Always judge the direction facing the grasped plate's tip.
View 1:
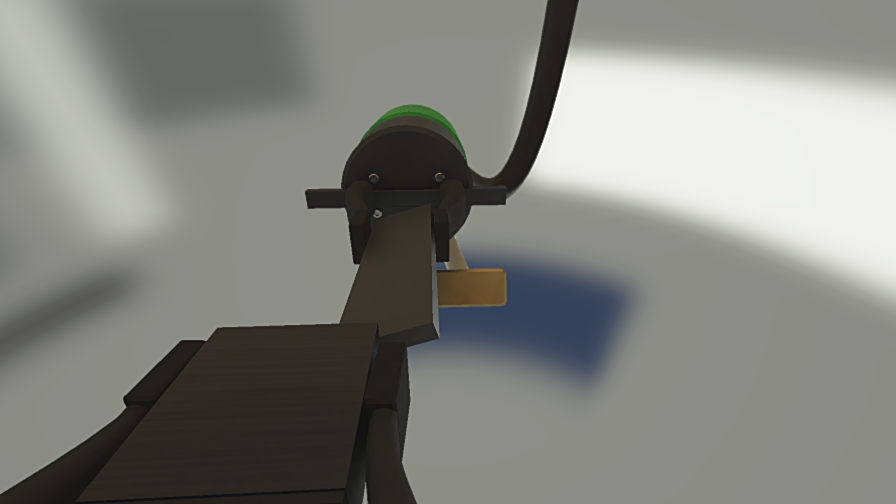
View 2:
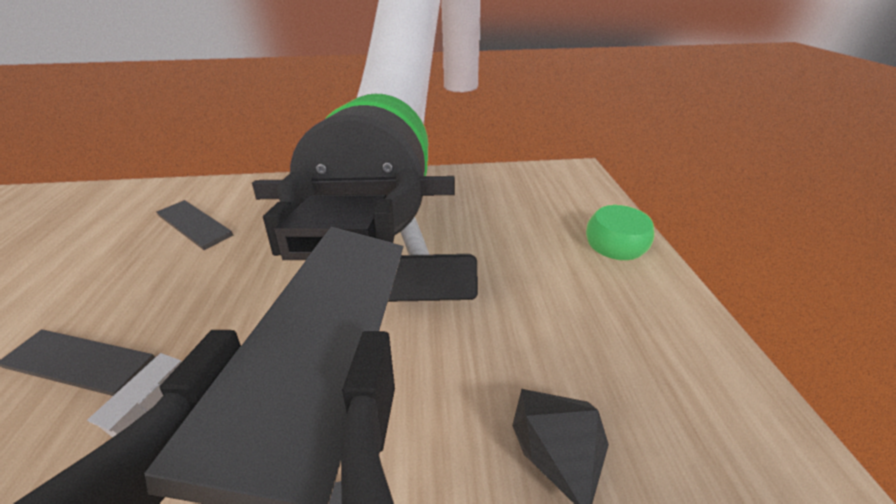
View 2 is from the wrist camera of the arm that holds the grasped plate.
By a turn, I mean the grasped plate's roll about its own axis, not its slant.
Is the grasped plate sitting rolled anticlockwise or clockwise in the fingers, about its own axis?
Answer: anticlockwise
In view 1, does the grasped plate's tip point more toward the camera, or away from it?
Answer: toward
